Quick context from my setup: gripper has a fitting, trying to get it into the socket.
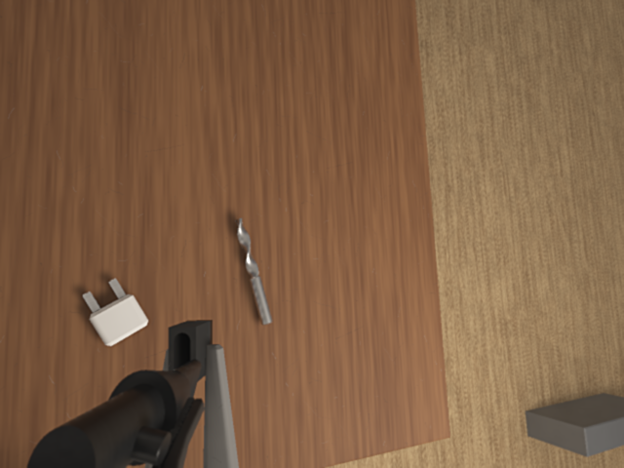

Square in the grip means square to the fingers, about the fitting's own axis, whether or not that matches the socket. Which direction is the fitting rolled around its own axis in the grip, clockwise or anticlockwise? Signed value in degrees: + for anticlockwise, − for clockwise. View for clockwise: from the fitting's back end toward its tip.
-14

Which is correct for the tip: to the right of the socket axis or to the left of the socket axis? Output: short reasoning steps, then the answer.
Tip at (191, 380), socket at (182, 355)
Gap along the axis ≈ 14.7 mm
Pushed straight in, it lands at (202, 371)
Its miss has a component of 20.9 px to the right
Scale that way ≈ 2.18 px/mm
Offset = 20.9 / 2.18 = 9.6 mm
=> right

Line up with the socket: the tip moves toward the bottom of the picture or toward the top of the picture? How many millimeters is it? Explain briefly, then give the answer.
Tip at (191, 380), socket at (182, 355)
Gap along the axis ≈ 14.7 mm
Pushed straight in, it lands at (202, 371)
Its miss has a component of 16.2 px toward the bottom of the picture
Scale that way ≈ 2.25 px/mm
Offset = 16.2 / 2.25 = 7.2 mm
=> up, 7.2 mm

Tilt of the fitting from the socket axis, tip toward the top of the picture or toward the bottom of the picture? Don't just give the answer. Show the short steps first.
Tip at (191, 380)
50 mm back along its center line: (134, 420)
If it were straight, that would be at (134, 426)
The difference has a component of 6.0 px toward the top of the picture
At about 3.52 px/mm, that's 6.0 / 3.52 = 1.7 mm
Its back end leans asin(1.7 / 50) = 2° that way, so its tip points toward the bottom of the picture
=> down

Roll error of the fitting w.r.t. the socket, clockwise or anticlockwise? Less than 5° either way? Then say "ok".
clockwise

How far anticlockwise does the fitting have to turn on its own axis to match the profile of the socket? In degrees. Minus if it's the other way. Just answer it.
14
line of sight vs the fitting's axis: 22°
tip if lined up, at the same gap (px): (169, 362)
